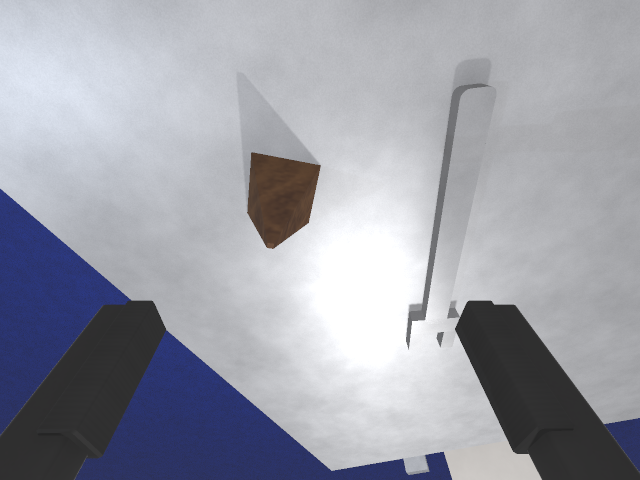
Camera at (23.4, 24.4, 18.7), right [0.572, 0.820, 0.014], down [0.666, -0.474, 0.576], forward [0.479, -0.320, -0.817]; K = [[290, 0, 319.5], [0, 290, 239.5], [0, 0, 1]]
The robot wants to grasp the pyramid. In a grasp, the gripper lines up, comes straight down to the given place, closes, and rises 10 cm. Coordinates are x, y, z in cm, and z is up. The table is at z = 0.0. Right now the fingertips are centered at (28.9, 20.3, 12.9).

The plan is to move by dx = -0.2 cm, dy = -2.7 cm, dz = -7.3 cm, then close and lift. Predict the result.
It's held firmly, and lifts cleanly.

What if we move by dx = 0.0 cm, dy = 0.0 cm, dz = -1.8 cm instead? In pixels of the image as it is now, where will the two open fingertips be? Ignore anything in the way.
(183, 274) and (439, 275)

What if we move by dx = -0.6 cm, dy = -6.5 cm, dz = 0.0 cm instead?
(31, 377) and (281, 376)
